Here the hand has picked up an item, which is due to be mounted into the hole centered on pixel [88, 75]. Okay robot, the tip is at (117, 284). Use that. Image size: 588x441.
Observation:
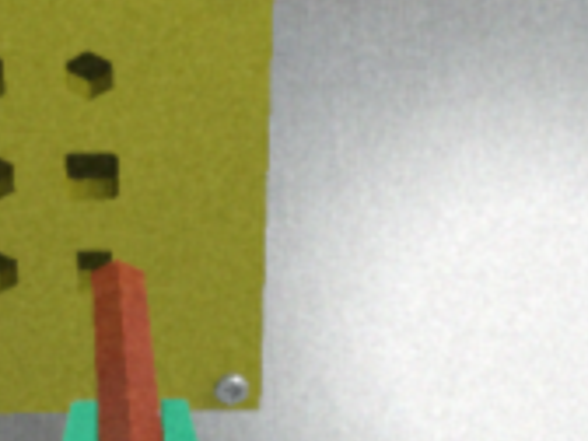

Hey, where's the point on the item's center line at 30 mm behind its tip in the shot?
(129, 428)
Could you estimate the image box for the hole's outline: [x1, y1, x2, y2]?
[63, 51, 113, 99]
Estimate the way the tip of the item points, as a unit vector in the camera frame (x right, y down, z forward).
[-0.04, -0.39, 0.92]
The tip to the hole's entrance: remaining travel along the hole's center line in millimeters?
33.7 mm
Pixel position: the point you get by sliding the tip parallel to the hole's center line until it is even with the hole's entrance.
(117, 166)
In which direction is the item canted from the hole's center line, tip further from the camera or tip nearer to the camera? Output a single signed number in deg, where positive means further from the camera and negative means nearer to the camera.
0
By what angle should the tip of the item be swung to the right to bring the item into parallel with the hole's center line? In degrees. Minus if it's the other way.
2
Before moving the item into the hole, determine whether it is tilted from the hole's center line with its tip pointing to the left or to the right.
Left
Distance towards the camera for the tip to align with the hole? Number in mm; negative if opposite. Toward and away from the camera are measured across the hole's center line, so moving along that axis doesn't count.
16.5
